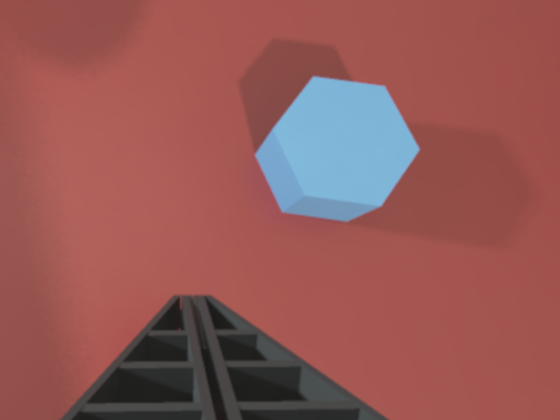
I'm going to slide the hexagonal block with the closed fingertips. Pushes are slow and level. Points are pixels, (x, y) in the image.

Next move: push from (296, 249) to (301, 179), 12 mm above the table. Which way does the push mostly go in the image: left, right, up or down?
up

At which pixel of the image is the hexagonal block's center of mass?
(330, 152)

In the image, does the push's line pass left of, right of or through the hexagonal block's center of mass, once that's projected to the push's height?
Left of it

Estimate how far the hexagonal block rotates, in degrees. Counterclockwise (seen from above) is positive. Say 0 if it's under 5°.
-13
